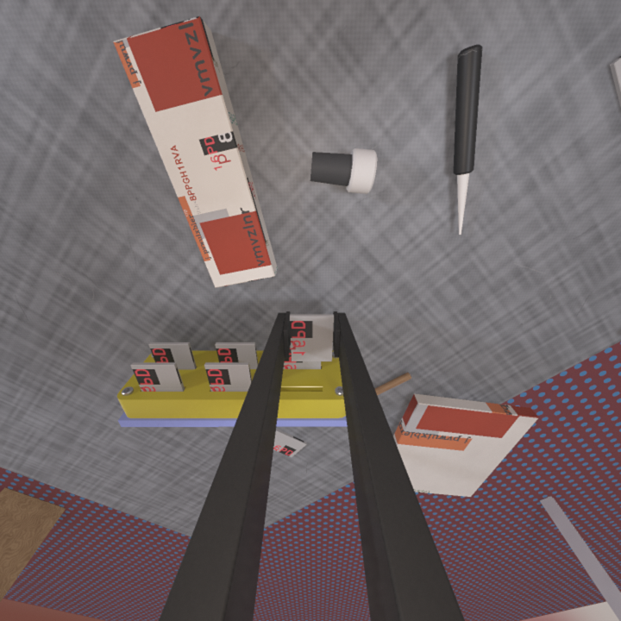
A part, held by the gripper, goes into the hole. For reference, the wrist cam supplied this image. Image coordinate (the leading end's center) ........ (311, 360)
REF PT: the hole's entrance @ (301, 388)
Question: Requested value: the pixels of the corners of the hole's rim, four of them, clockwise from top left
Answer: (279, 386), (322, 386), (322, 390), (279, 390)
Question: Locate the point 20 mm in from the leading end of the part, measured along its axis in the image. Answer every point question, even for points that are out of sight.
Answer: (311, 333)
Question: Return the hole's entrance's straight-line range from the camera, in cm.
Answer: 16.3 cm
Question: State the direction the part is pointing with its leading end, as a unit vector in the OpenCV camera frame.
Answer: [0.00, 0.88, 0.48]
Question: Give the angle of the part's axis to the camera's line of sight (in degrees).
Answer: 49
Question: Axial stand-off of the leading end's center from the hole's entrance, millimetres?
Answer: 10.8 mm
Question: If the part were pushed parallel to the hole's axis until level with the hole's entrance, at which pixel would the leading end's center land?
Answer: (311, 374)
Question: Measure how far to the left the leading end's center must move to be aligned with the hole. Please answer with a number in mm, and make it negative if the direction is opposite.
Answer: 6.5
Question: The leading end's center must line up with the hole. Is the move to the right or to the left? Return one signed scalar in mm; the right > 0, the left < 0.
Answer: -6.5
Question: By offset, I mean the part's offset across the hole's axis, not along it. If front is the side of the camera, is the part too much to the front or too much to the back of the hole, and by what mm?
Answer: Too much to the back, 12.0 mm.
